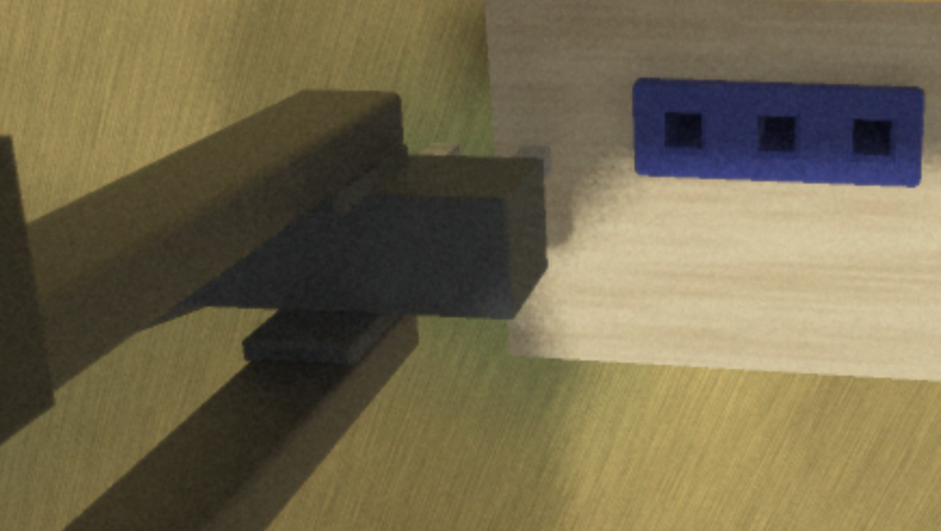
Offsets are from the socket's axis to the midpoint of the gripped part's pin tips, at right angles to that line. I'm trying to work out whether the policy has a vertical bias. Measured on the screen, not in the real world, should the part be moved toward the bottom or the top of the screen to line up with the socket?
Top
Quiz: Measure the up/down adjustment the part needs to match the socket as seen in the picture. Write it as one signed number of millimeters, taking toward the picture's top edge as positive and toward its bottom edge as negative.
+4.1 mm
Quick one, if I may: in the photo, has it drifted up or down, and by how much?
Down, 4.1 mm
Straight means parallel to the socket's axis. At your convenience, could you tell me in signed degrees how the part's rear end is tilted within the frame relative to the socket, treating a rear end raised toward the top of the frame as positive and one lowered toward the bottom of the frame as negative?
+3°
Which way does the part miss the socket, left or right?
left
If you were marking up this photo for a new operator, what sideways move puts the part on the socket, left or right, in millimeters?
Right, 43.1 mm
